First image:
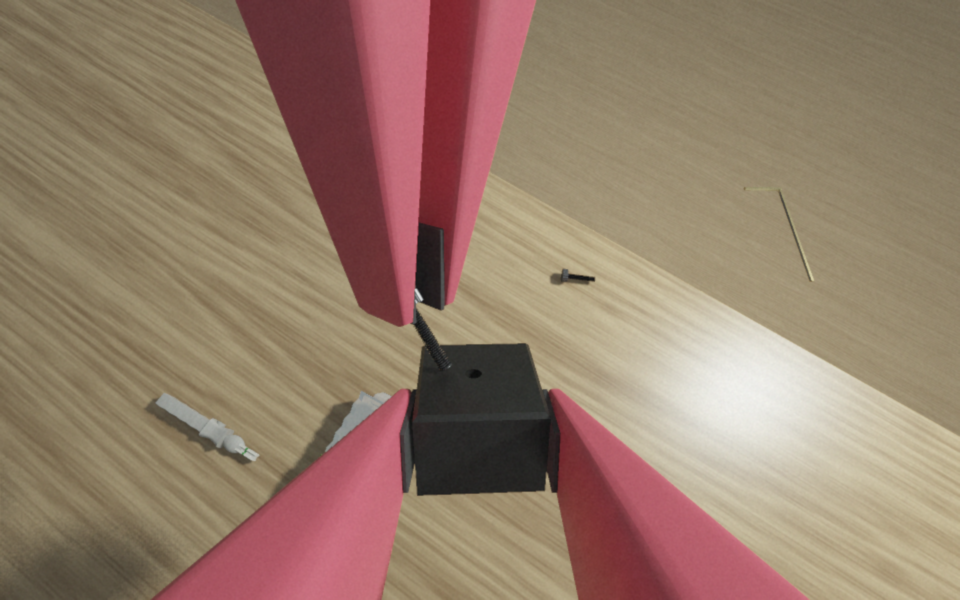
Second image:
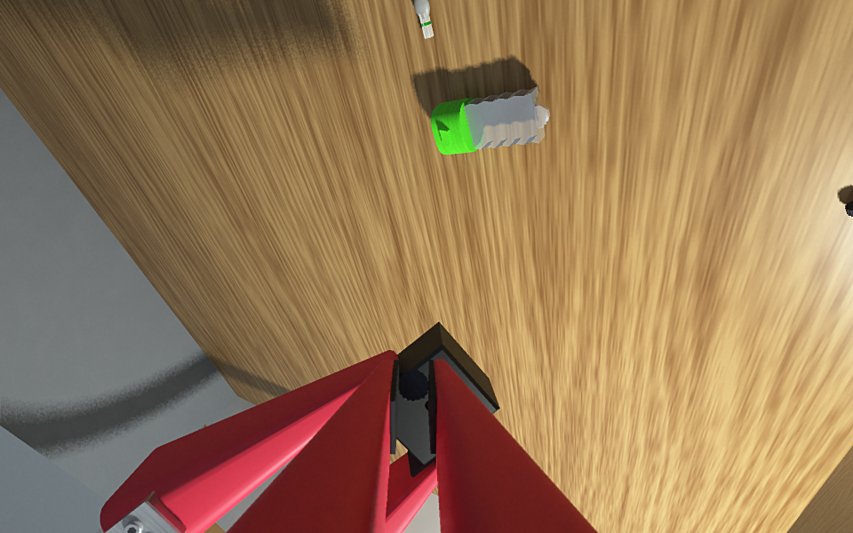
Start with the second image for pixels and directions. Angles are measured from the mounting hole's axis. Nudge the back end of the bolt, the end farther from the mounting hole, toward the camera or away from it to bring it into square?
Away from it
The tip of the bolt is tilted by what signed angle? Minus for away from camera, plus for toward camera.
-34°
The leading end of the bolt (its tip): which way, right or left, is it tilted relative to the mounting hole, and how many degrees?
Right, 4°
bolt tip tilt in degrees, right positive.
4
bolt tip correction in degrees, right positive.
-4
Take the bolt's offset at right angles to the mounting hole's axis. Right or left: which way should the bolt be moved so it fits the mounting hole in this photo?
right
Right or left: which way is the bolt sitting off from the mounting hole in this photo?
left
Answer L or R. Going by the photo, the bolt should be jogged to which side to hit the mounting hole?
R
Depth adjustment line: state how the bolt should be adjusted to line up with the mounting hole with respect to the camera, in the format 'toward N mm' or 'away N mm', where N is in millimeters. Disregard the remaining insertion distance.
away 6.5 mm
